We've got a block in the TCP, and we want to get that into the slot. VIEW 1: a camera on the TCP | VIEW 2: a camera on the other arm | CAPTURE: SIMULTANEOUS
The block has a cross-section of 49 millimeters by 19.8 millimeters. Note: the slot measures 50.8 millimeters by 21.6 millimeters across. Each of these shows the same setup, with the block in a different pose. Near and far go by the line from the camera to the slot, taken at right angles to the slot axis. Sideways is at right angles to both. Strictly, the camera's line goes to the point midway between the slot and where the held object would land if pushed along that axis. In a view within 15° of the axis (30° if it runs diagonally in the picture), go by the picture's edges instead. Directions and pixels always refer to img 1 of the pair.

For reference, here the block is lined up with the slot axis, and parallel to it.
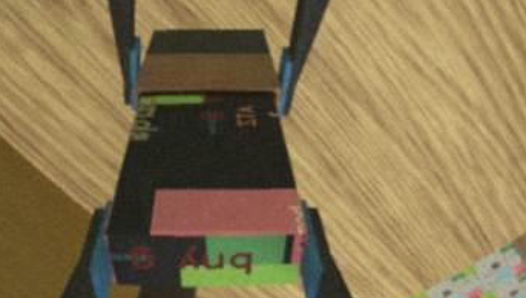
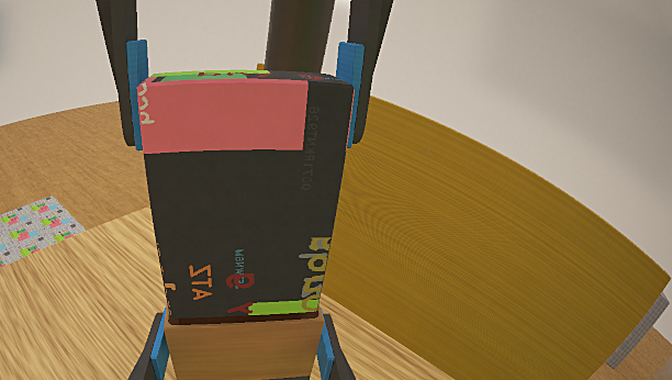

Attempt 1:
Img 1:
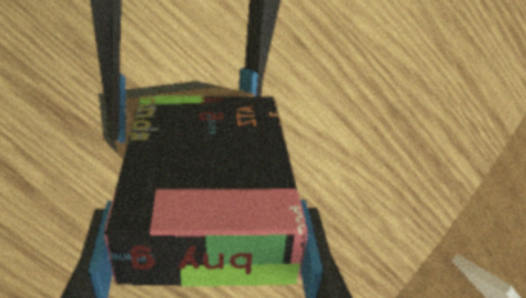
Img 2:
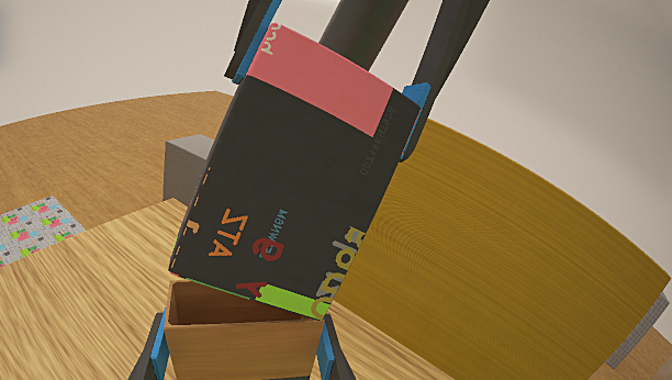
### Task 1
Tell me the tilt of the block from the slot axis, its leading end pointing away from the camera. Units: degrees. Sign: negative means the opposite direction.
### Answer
12
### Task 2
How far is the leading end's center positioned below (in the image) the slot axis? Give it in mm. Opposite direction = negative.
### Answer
-6.1
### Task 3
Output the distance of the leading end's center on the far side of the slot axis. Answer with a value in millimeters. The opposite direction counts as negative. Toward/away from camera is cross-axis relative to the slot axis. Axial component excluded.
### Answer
-3.9

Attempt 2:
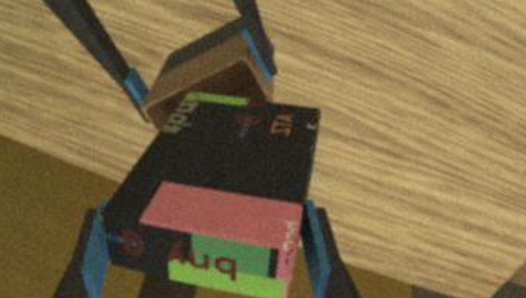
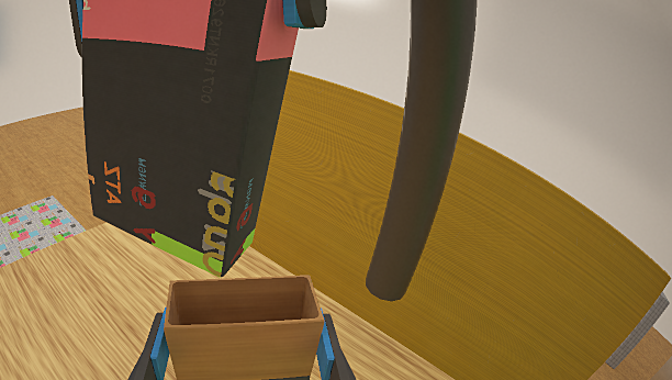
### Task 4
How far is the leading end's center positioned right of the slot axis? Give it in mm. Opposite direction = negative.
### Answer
19.9
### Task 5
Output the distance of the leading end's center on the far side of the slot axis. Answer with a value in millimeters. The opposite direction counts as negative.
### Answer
-11.6

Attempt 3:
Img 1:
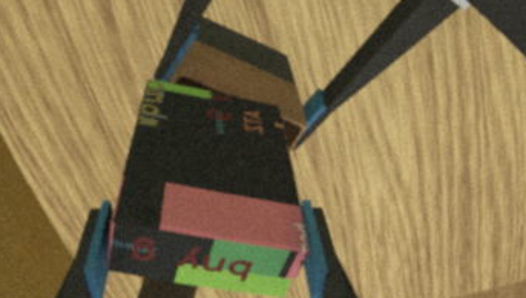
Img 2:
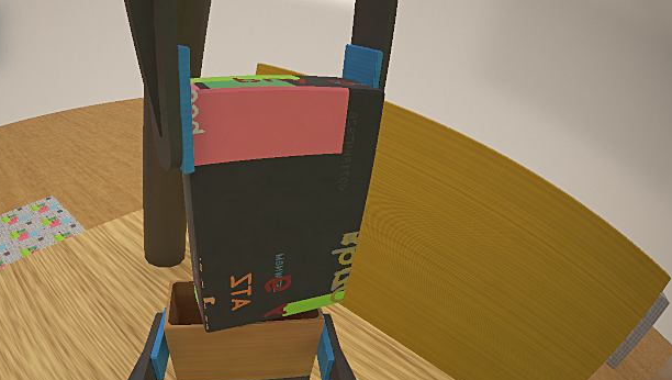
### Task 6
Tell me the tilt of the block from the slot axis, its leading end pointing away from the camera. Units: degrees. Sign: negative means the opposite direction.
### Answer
0
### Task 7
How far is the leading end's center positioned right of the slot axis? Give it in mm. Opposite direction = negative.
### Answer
-8.1
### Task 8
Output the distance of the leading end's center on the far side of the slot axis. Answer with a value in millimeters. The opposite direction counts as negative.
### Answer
-4.5

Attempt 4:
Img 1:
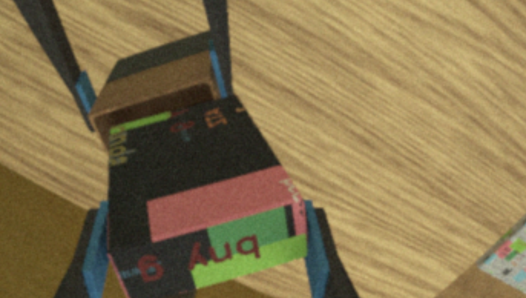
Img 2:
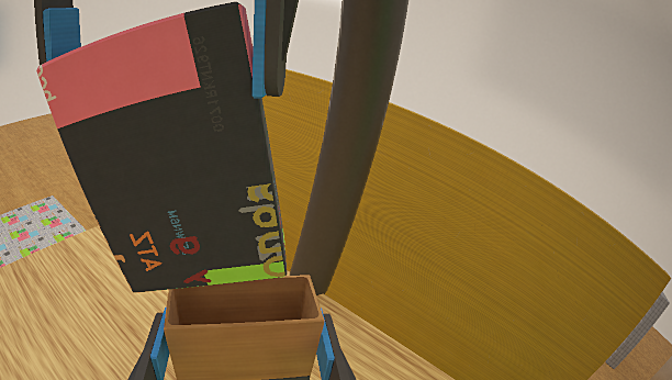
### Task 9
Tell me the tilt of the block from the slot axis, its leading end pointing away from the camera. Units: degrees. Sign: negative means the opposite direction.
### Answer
6
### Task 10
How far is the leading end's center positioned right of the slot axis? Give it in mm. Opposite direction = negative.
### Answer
9.2
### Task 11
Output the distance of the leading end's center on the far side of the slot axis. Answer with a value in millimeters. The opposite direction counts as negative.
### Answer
-5.6
